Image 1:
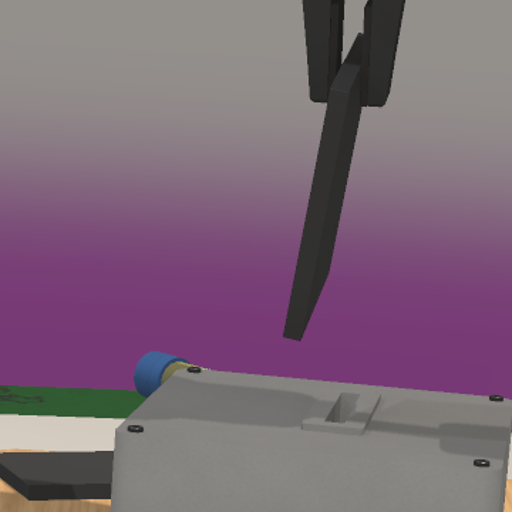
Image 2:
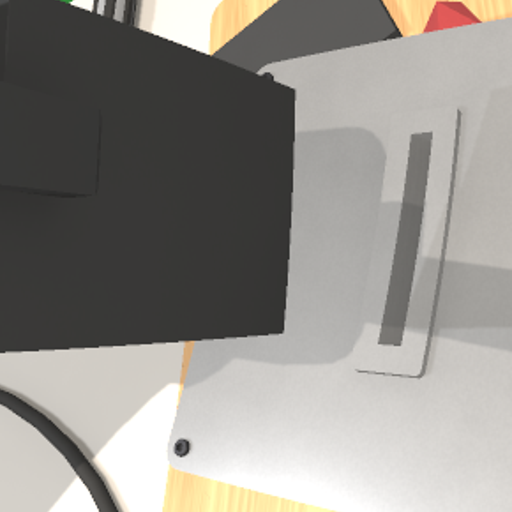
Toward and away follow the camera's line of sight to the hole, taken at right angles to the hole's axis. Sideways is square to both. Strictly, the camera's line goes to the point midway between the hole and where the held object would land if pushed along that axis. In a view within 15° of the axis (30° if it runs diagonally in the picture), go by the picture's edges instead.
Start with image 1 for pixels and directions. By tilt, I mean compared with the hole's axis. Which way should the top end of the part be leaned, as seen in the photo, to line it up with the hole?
Left
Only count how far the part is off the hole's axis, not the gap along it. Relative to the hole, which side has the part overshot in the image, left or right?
Left
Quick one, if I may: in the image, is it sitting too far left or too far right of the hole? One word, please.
left
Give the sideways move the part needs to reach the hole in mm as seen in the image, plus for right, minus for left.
+13 mm
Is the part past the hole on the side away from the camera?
No
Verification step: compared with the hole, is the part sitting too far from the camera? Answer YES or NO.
NO
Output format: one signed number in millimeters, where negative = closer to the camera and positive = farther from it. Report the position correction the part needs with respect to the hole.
4
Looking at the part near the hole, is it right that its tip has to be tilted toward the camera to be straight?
Yes
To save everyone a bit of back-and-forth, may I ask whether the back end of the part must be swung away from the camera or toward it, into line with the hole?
Away
